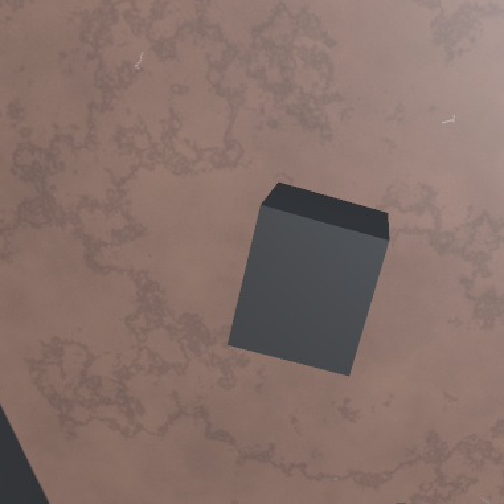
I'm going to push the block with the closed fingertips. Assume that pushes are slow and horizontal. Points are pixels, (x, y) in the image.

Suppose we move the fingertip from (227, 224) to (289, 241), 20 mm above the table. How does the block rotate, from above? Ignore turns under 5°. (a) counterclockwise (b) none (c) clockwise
c
